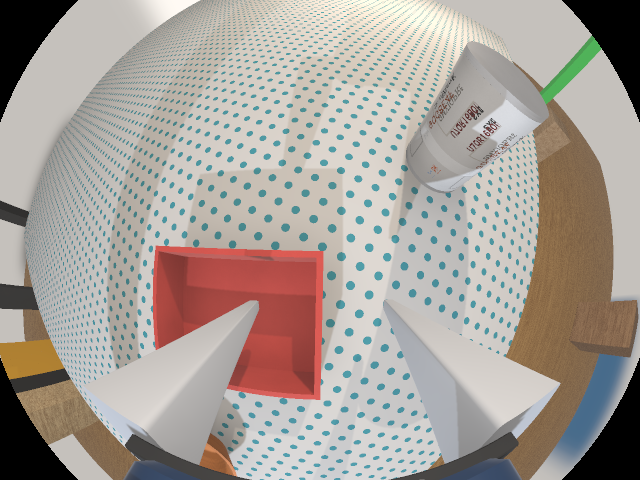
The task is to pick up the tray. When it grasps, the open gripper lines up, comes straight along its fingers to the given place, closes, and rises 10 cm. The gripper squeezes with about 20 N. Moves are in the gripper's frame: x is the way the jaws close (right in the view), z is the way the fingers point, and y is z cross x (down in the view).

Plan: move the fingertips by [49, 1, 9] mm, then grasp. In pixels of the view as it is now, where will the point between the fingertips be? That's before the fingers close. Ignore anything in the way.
[391, 298]

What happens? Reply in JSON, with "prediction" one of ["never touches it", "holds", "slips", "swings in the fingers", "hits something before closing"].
{"prediction": "hits something before closing"}
